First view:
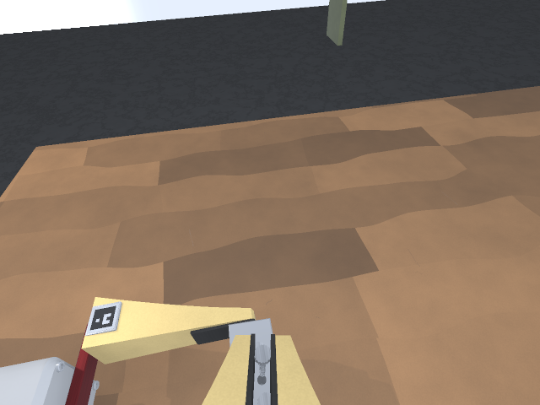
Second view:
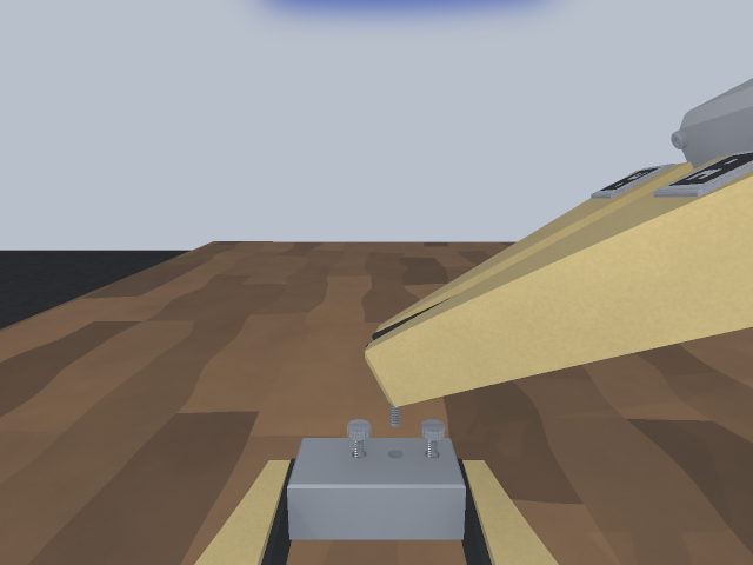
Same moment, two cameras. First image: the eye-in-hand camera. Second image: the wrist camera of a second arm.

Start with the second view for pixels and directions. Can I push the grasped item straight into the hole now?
Yes. It's lined up and straight, so push it straight in.
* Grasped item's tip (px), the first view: (262, 373)
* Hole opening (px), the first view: (261, 379)
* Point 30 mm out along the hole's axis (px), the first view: (262, 358)
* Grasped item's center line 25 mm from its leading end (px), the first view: (262, 353)
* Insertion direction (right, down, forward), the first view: [-0.02, 0.72, 0.70]
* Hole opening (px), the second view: (395, 454)
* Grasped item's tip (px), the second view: (395, 424)
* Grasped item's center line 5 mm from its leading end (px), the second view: (395, 409)
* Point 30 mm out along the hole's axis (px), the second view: (396, 360)
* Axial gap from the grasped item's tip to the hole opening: 9.7 mm
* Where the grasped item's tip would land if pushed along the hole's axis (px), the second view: (395, 453)
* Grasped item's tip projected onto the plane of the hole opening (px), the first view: (262, 379)
